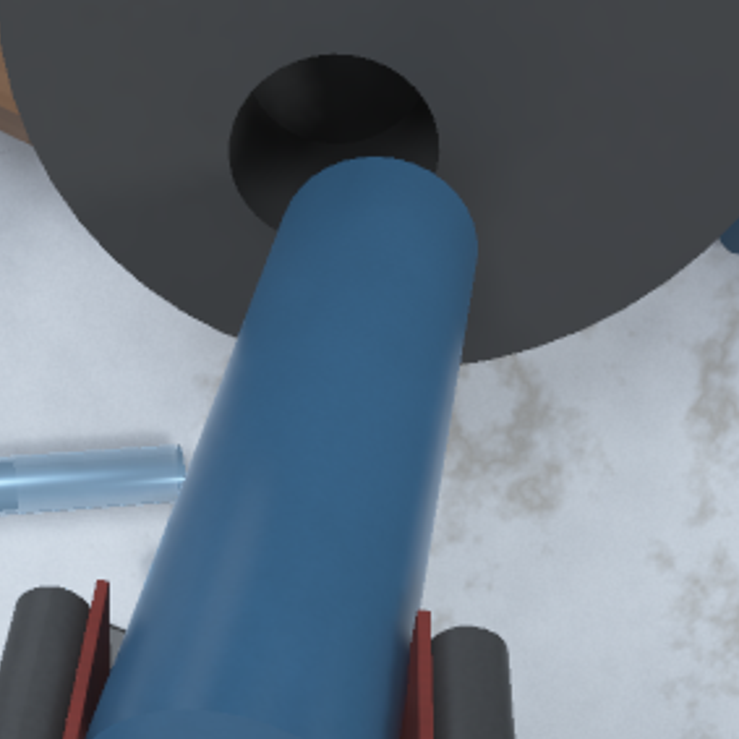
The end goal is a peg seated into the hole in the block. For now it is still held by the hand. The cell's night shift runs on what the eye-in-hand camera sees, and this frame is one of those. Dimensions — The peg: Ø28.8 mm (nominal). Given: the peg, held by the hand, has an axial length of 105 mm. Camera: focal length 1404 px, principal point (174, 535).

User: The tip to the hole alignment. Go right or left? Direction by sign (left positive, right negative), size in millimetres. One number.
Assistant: 6.8
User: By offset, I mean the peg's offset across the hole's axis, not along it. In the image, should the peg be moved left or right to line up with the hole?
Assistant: Left
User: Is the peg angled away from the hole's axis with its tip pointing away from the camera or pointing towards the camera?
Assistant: away
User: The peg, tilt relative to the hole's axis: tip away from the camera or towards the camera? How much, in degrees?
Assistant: away, 3 degrees
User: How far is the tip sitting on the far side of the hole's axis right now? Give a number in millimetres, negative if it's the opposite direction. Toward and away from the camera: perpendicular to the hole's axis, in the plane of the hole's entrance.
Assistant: 11.6
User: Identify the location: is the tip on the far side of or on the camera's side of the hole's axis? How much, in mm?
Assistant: far side, 11.6 mm
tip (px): (376, 249)
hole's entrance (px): (332, 154)
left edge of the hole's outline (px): (228, 154)
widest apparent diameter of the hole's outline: 210 px
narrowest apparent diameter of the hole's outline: 190 px
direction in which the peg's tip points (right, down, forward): [0.24, -0.64, 0.73]
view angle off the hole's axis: 28 degrees
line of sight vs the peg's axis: 30 degrees
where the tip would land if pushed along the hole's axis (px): (377, 226)
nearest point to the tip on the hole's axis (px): (331, 177)
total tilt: 8 degrees
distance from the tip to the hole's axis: 13.5 mm
